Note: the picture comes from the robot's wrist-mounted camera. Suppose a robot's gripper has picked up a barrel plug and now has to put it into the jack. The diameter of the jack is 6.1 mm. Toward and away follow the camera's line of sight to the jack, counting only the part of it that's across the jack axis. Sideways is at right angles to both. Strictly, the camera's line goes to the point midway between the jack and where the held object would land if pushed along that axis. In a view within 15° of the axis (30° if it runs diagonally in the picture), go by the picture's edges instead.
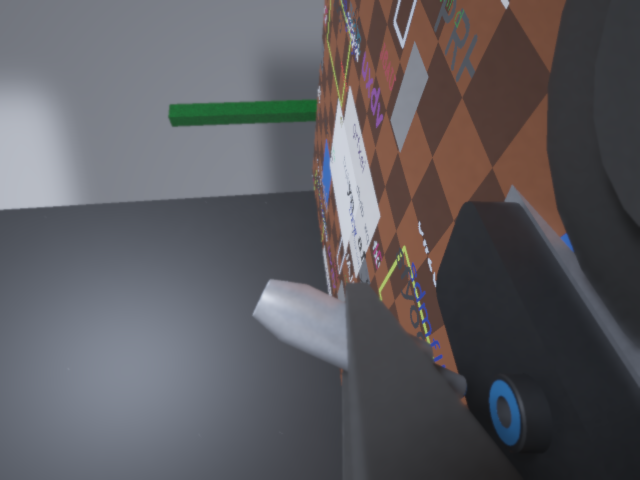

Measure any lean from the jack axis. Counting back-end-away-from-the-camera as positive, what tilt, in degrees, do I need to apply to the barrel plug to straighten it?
16 degrees
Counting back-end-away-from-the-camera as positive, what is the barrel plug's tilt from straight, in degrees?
-16 degrees
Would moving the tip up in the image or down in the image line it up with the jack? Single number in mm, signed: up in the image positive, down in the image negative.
-4.0
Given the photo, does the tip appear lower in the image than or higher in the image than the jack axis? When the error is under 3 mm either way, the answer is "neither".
Higher
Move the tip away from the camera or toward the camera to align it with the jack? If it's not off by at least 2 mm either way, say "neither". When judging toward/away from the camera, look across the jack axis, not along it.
neither
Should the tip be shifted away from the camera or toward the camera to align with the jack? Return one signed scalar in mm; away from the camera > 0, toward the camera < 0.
-1.3
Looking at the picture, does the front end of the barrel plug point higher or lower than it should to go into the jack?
lower
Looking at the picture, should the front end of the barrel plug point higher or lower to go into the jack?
higher
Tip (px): (461,389)
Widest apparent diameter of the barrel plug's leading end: 19 px
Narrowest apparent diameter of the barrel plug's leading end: 11 px
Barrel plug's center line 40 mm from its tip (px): (289,310)
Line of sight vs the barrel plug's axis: 57°
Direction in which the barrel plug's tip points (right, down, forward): [0.89, 0.44, 0.11]
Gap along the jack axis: 7.7 mm
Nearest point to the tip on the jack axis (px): (466,411)
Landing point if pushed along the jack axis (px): (497,390)
